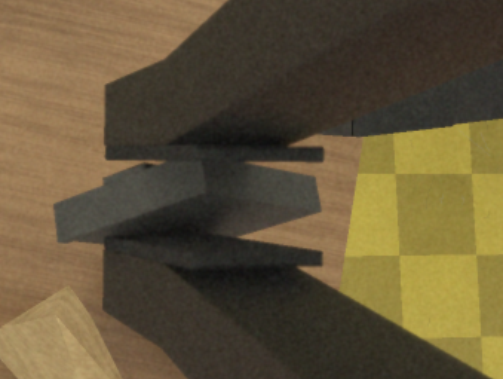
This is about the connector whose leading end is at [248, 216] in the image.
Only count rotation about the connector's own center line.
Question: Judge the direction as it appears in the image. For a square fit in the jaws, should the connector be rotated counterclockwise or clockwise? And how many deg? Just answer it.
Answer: Clockwise, 16.9 degrees
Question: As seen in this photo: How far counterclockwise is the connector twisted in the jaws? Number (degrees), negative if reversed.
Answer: 16.9
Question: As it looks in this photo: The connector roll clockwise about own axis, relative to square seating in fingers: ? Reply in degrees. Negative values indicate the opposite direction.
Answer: -16.9
